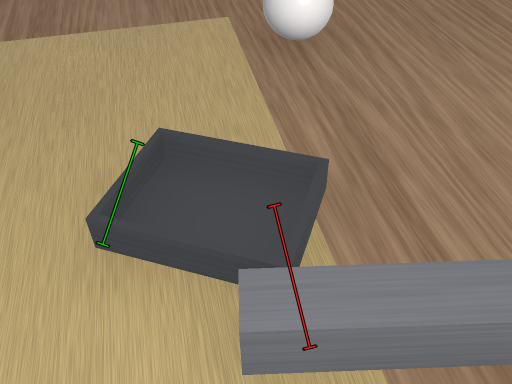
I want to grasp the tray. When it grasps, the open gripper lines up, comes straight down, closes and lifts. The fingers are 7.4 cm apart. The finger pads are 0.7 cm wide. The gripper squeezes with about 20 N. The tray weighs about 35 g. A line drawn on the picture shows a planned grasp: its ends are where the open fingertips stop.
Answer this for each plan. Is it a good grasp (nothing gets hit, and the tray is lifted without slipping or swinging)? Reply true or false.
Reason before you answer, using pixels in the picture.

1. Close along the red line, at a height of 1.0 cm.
Open fingertips: (274, 205) and (309, 347)
Way in: a finger hits the solid steel bar at (304, 321).
Answer: false
